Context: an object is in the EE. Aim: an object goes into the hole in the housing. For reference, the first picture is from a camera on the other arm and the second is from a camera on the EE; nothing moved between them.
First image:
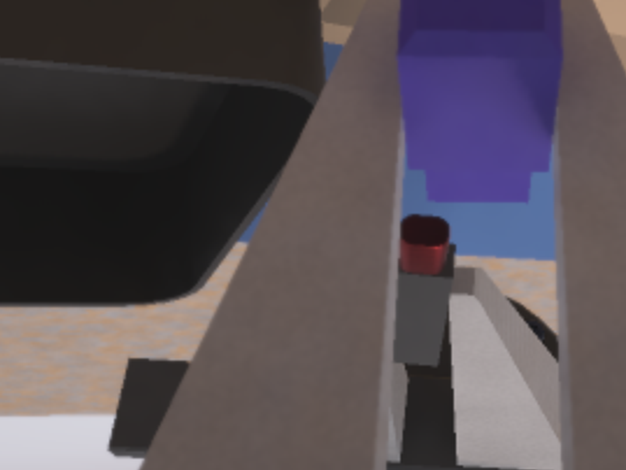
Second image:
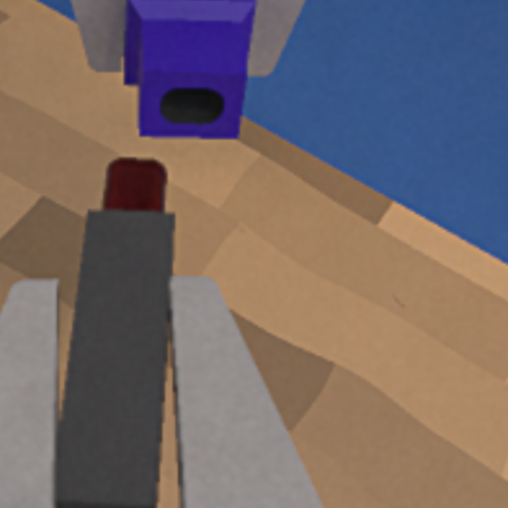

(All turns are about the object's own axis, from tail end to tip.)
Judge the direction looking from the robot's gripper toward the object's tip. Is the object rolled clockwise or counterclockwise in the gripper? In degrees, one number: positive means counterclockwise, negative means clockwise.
0
